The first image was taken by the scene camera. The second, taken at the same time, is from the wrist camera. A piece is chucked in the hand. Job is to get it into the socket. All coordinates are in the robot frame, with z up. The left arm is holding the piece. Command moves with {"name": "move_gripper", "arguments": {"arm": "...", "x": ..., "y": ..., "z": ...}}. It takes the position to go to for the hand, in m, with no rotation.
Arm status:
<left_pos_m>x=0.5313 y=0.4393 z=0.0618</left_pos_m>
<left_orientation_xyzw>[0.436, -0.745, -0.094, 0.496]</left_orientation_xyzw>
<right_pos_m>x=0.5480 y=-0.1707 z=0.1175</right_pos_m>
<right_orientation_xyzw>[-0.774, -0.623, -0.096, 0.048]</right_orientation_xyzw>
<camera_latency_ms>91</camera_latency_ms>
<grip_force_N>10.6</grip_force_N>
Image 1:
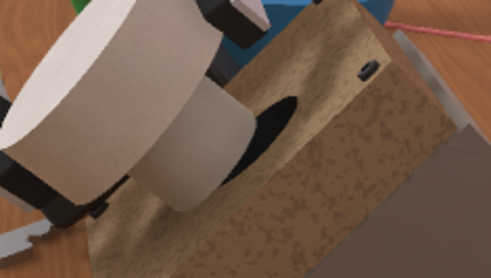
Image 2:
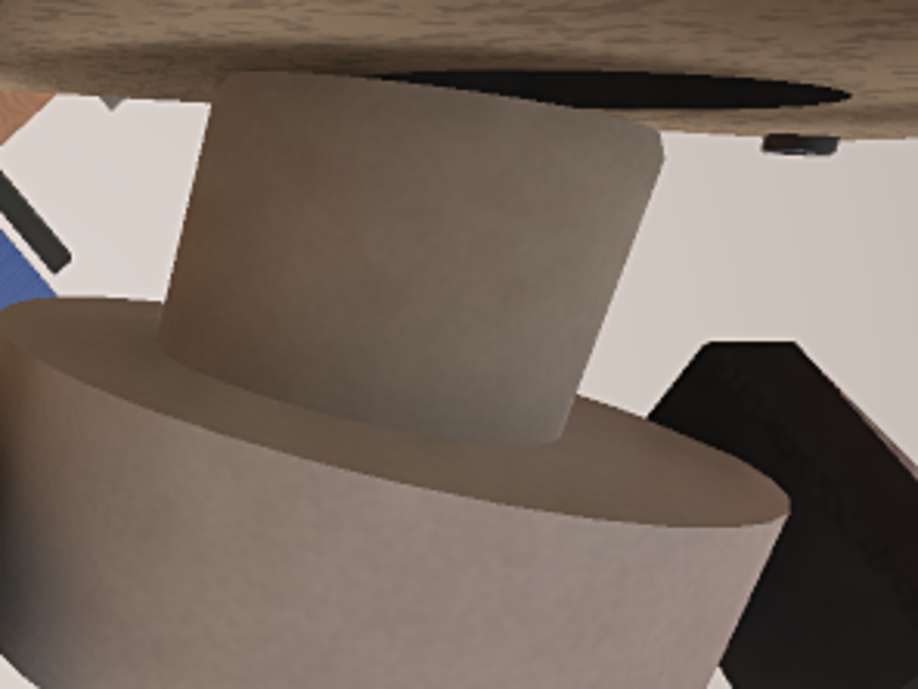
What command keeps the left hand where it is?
{"name": "move_gripper", "arguments": {"arm": "left", "x": 0.5313, "y": 0.4393, "z": 0.0618}}
